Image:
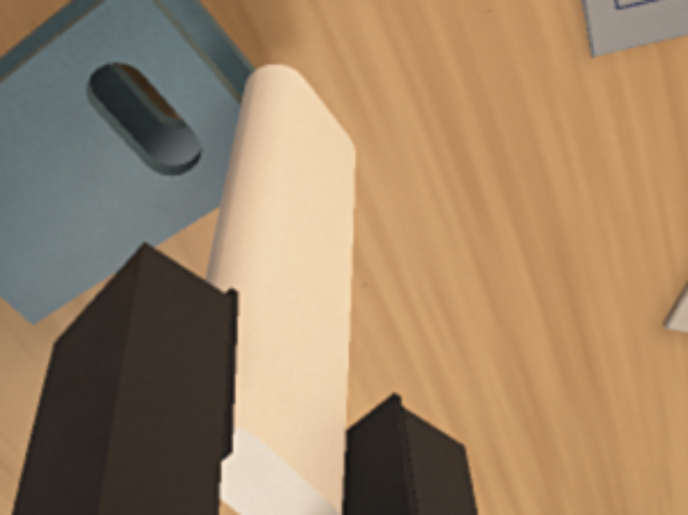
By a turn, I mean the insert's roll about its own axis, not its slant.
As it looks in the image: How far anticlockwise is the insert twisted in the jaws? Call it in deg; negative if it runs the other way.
-14.8
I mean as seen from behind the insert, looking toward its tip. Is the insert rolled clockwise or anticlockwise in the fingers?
Clockwise
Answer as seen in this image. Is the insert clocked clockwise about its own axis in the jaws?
Yes
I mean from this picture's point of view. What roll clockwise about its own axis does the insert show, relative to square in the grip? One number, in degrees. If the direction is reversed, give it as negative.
14.8
